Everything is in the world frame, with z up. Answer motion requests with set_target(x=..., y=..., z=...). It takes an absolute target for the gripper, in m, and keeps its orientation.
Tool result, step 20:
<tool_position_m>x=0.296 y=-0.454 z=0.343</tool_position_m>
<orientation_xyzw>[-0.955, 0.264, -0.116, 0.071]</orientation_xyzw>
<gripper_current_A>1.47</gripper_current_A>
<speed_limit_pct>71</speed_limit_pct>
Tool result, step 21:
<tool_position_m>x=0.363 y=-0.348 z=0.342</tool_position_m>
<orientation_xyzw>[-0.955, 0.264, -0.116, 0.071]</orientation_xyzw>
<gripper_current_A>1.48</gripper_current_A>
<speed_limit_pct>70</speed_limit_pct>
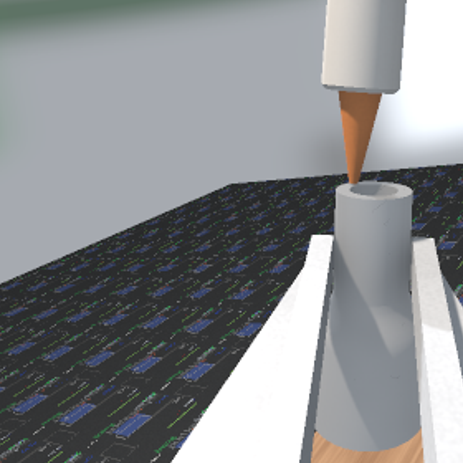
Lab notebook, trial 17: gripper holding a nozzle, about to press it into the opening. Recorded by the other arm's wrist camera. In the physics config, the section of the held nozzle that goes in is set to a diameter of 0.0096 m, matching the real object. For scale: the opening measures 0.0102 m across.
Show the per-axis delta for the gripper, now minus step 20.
x=0.067 y=0.106 z=-0.001

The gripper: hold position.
set_target(x=0.363, y=-0.348, z=0.342)
